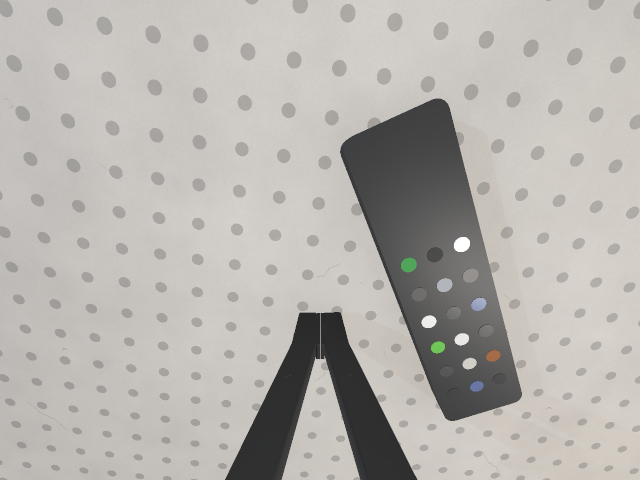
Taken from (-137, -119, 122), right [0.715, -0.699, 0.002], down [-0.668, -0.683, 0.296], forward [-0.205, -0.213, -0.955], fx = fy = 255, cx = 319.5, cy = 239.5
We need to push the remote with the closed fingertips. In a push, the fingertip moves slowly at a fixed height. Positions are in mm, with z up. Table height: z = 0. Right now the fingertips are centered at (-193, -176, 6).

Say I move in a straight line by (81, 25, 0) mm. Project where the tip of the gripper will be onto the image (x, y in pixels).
(411, 172)

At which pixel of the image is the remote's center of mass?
(438, 283)

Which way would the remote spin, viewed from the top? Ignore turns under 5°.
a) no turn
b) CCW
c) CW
c

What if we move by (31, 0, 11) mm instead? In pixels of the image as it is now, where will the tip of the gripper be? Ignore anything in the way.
(369, 292)

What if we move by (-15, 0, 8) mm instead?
(298, 346)

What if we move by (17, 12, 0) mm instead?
(327, 284)
